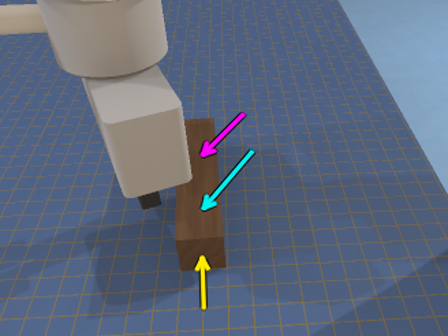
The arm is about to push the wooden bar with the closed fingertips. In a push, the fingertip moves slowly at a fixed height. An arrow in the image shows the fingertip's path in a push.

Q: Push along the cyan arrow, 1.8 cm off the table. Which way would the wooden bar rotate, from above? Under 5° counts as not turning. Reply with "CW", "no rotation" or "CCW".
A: CW
